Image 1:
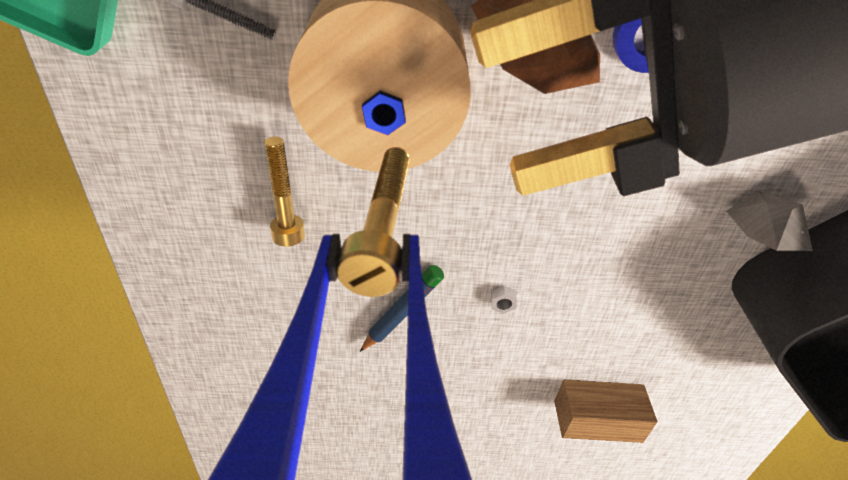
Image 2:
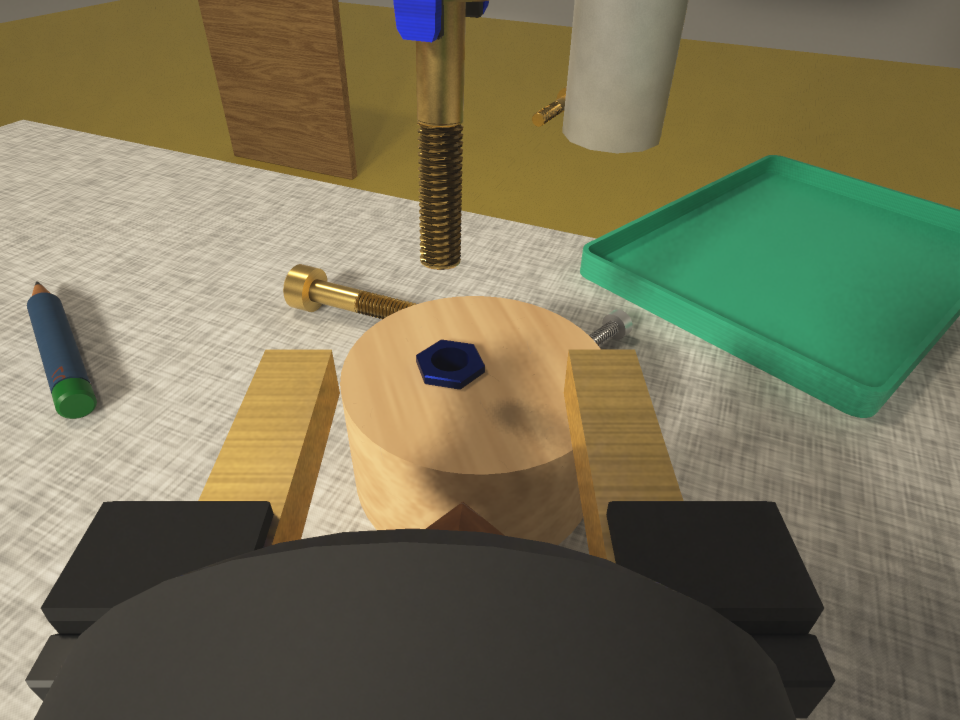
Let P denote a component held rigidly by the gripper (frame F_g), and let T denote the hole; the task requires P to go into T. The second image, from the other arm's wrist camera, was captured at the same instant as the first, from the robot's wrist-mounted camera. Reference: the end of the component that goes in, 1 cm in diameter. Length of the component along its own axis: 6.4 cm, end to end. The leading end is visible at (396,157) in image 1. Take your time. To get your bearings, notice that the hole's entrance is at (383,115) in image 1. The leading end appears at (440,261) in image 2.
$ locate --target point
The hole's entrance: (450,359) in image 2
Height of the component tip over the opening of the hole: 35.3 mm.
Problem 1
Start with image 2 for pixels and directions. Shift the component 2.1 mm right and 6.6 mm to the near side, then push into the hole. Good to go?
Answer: No. That move goes the wrong way. Swing the component's rear end 6° to the near side, pivoting on its leading end. Shift the component 2.1 mm right and 6.6 mm to the far side. Then slide it straight in.
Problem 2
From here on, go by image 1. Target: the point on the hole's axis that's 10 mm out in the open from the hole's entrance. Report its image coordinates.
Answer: (382,126)
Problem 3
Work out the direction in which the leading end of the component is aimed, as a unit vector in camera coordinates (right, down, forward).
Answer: [0.10, -0.65, 0.75]
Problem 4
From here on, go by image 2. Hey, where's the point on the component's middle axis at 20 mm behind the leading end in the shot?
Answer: (440,178)
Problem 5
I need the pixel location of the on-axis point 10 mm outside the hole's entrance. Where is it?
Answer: (449,330)
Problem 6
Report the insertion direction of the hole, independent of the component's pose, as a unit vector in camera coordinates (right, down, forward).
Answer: [-0.02, 0.78, 0.63]
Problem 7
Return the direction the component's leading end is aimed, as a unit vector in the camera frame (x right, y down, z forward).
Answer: [-0.04, 0.83, 0.55]
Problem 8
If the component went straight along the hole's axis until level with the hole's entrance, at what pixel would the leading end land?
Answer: (443,374)
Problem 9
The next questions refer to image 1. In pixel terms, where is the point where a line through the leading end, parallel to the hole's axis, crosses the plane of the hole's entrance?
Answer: (400,113)
